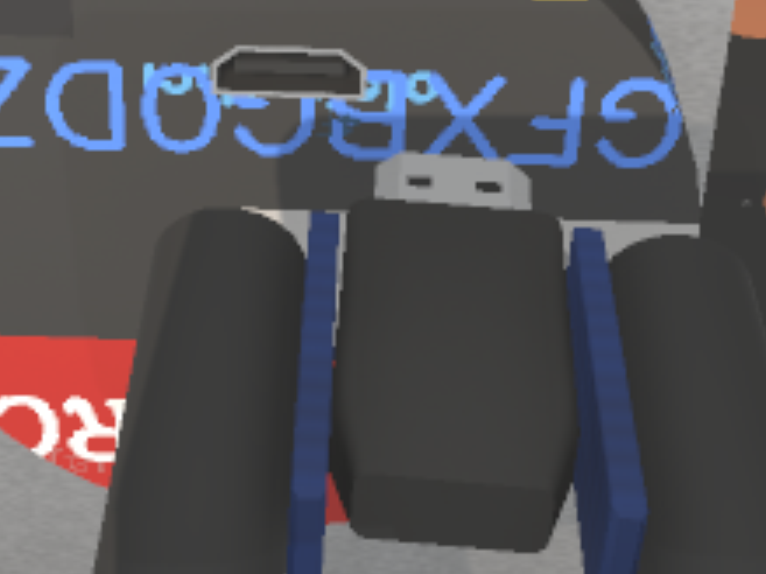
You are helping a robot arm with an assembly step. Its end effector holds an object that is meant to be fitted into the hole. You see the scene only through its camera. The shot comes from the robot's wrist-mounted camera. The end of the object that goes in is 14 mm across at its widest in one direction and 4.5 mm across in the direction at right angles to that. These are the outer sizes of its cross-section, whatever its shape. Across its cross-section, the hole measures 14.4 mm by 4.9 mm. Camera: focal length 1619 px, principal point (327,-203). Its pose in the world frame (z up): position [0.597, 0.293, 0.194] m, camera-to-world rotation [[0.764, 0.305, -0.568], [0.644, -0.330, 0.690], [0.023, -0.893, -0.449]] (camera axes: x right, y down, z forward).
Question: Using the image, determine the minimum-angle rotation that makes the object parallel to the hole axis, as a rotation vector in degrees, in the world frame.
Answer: [1, 1, 3]

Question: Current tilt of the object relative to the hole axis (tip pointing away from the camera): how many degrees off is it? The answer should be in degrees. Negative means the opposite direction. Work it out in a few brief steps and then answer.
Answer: If it were straight, the object would be seen about 40° from end-on
It's seen about 38° from end-on
Its back end leans 40 - 38 = 2° closer to the camera, so its tip points farther from the camera
=> 2

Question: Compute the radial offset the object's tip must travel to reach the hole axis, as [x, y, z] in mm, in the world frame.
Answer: [-12.3, -9.9, -0.2]

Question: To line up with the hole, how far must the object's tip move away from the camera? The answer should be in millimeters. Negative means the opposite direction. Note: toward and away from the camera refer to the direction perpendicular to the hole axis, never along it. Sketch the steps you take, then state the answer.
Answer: Tip at (452,174), hole at (288,72)
Gap along the axis ≈ 15.0 mm
Pushed straight in, it lands at (445,75)
Its miss has a component of 2.4 px farther from the camera
Scale that way ≈ 8.15 px/mm
Offset = 2.4 / 8.15 = 0.3 mm
=> -0.3
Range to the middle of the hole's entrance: 16.5 cm
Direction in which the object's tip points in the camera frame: [0.07, -0.43, 0.90]
